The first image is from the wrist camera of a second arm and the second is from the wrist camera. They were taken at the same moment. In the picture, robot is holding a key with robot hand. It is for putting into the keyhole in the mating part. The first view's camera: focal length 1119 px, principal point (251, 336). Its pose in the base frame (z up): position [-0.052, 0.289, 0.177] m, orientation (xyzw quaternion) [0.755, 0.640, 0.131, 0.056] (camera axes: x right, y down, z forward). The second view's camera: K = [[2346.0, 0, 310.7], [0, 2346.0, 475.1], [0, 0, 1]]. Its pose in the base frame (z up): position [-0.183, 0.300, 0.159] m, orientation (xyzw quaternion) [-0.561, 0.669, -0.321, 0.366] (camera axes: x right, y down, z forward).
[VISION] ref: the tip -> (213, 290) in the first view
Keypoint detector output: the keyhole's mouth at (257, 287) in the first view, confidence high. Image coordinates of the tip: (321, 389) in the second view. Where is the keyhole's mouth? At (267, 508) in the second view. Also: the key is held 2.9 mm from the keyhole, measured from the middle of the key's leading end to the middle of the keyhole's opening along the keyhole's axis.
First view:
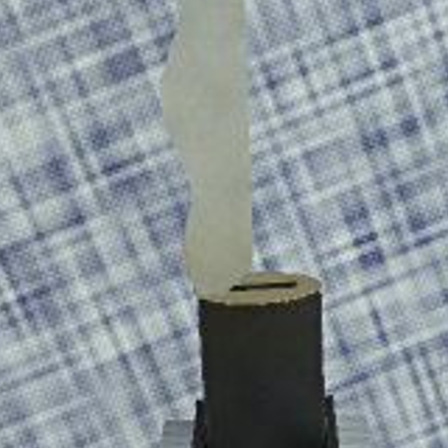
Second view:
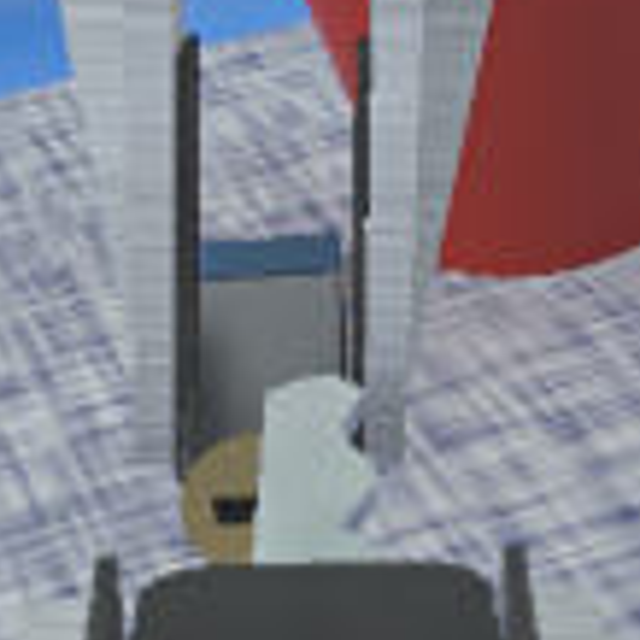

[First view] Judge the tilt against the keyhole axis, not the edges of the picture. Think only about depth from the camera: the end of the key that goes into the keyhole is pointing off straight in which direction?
Away from the camera
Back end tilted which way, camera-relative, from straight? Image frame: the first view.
Toward the camera.
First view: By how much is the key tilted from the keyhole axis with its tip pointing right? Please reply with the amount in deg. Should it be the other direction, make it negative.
-0.7
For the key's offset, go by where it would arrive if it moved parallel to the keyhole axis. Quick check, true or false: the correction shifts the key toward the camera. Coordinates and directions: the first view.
False
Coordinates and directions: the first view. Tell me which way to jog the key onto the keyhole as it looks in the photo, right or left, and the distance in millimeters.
Right, 5 millimeters
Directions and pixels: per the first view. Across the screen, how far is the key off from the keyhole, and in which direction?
5 mm to the left
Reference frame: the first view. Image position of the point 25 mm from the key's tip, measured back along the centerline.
(199, 30)
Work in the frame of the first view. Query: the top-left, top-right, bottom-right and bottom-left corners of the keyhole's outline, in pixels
(216, 286), (296, 281), (298, 287), (217, 292)
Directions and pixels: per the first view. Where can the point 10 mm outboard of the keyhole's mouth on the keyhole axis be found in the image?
(252, 196)
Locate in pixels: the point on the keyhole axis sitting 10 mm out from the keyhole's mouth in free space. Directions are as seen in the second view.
(266, 576)
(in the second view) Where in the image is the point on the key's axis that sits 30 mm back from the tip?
(317, 558)
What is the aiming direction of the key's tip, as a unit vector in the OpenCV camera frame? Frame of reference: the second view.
[0.01, -0.40, 0.92]
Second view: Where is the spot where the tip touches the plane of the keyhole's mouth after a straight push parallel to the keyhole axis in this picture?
(320, 371)
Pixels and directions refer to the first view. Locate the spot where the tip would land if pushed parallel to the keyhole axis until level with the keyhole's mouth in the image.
(214, 319)
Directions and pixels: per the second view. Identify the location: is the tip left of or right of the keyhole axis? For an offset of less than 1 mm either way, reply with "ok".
Right
